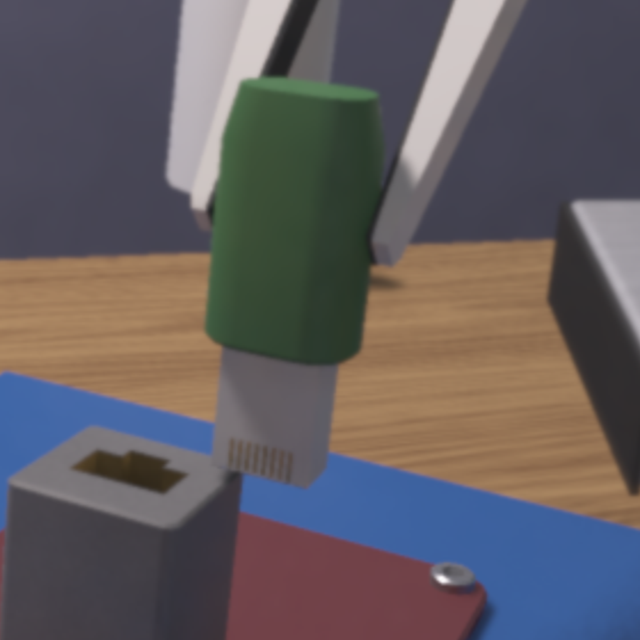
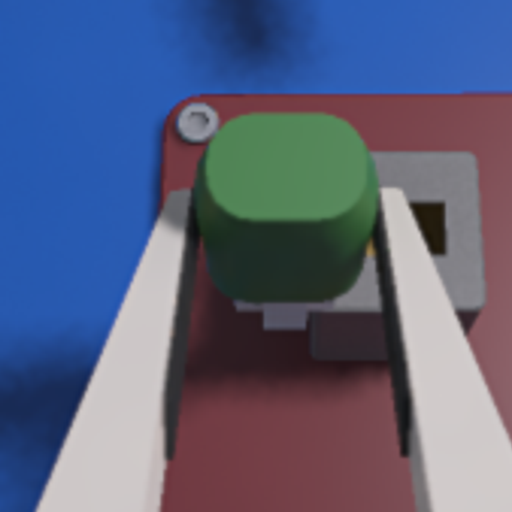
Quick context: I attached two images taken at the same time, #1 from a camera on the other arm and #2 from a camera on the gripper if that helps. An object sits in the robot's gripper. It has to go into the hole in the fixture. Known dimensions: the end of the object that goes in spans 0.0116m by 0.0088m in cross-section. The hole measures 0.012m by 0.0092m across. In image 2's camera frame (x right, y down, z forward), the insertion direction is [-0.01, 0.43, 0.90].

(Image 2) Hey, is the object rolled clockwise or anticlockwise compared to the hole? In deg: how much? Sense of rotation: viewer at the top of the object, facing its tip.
0°
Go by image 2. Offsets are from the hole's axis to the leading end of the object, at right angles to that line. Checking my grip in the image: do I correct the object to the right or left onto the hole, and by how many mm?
Right, 12.8 mm
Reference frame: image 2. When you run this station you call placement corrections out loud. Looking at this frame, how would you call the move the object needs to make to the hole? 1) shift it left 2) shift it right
2
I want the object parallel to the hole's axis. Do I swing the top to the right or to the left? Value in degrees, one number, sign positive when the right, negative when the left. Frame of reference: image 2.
0
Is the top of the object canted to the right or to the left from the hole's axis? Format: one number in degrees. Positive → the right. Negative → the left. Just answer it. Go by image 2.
0
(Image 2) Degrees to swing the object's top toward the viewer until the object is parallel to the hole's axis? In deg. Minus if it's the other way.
0
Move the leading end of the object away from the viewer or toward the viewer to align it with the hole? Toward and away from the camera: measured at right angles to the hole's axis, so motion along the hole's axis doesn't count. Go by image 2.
away
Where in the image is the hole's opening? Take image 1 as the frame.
(129, 471)
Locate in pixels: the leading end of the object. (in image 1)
(268, 468)
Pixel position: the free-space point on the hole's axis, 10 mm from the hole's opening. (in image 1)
(136, 388)
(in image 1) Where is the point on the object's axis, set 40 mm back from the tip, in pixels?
(305, 120)
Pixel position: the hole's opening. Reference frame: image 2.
(397, 228)
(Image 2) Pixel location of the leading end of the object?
(284, 283)
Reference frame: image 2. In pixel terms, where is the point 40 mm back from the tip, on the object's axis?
(286, 177)
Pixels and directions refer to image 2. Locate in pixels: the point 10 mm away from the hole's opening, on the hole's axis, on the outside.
(404, 204)
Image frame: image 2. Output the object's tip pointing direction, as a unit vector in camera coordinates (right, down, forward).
[-0.02, 0.43, 0.90]
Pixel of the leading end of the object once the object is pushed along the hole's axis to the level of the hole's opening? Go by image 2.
(284, 286)
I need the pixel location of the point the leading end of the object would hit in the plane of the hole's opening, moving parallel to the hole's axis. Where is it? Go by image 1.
(267, 480)
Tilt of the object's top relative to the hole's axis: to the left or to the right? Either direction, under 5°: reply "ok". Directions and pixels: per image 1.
ok
